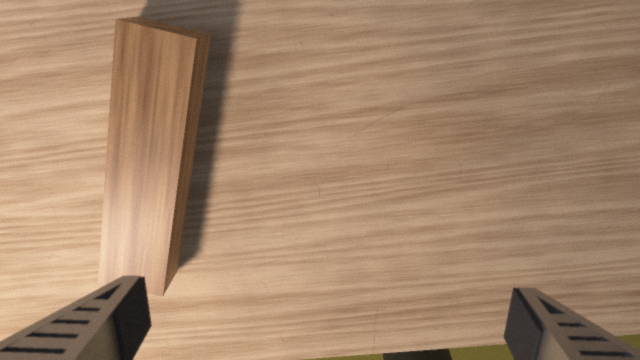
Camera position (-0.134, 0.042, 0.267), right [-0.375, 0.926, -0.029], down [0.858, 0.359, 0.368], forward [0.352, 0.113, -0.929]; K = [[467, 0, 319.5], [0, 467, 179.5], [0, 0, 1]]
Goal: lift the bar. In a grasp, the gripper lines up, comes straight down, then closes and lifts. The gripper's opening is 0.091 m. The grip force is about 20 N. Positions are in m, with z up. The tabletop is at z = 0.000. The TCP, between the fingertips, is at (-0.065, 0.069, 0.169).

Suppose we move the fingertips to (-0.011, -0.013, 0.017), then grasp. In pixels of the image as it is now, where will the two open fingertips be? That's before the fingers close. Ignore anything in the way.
(85, 166) and (241, 170)

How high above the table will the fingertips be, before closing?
0.017 m

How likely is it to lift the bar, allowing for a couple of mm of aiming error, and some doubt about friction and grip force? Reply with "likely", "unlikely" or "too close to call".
likely

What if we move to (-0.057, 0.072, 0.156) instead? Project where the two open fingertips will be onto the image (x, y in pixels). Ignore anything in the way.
(168, 299) and (487, 309)

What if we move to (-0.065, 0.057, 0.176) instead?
(88, 302) and (471, 314)

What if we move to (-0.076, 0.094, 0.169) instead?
(254, 301) and (618, 312)
